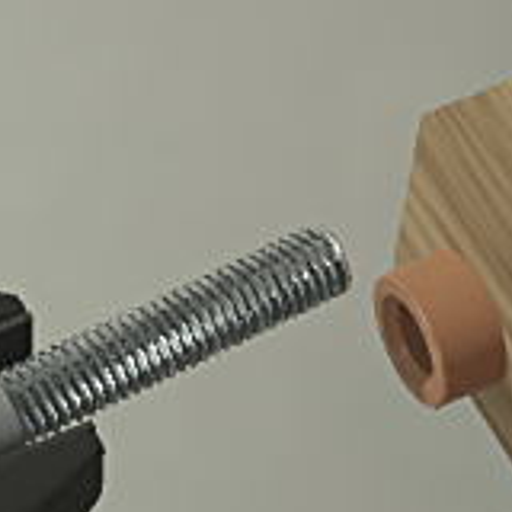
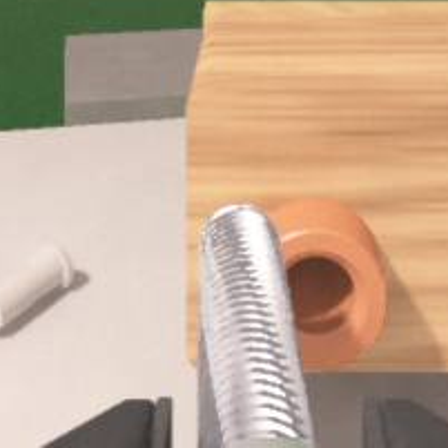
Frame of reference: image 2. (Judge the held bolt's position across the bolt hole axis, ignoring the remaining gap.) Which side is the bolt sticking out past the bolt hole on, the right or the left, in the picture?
left
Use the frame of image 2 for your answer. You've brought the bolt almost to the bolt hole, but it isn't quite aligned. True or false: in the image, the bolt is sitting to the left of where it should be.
True
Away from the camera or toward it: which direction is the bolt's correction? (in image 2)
Away from the camera.
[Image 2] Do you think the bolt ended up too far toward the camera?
Yes
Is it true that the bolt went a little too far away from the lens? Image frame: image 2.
No
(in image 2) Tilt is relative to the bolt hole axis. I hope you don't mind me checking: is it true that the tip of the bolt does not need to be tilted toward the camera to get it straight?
No
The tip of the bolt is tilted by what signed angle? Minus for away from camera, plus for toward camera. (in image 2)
-2°
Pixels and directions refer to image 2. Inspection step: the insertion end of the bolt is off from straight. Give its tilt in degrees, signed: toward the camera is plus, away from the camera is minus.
-2°
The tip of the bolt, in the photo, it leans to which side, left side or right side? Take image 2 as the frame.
left
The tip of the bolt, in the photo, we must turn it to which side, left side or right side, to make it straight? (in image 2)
right
